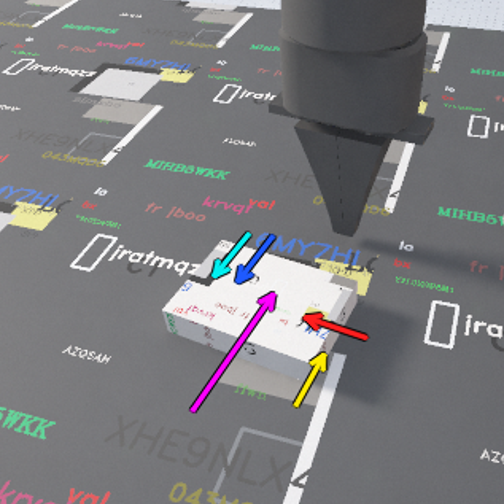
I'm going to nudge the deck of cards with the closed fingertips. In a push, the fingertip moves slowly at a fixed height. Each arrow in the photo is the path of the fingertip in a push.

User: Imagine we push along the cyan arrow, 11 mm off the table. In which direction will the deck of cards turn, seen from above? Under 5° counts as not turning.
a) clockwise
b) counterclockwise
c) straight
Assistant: b
